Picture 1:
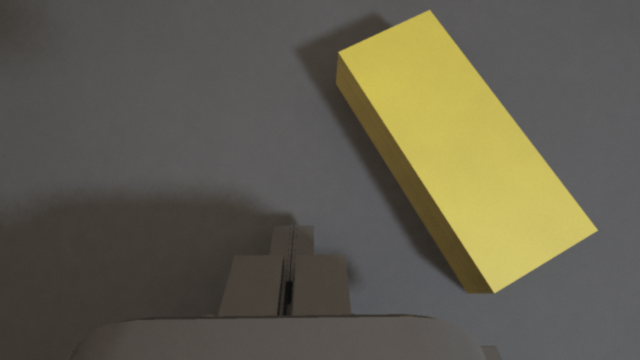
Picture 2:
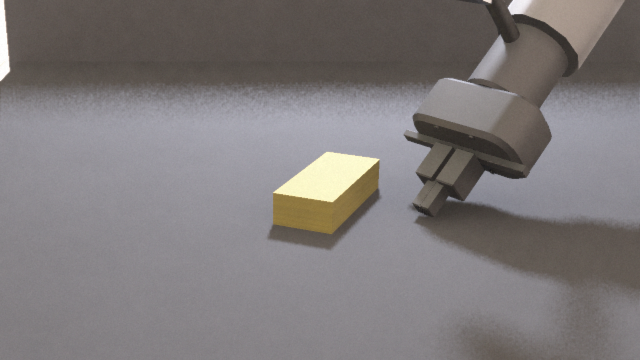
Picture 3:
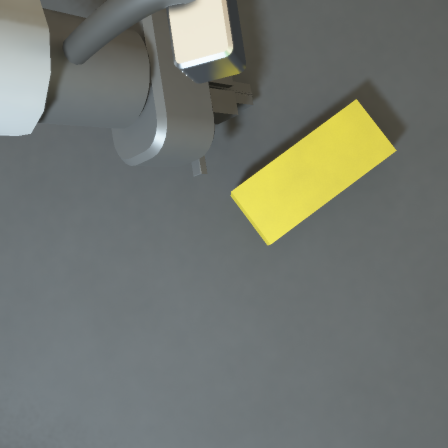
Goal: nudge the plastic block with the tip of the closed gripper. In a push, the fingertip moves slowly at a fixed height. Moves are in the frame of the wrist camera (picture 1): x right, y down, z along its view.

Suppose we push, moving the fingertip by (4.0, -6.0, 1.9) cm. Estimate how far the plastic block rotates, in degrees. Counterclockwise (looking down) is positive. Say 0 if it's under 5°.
-24
